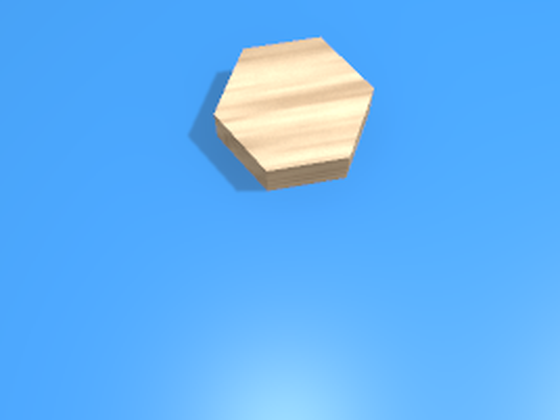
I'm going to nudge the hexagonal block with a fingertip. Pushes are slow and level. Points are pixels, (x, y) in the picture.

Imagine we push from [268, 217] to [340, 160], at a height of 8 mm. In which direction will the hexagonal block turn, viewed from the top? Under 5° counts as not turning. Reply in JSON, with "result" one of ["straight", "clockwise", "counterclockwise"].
{"result": "counterclockwise"}

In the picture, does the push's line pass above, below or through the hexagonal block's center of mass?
Below it

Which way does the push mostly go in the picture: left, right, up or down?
right
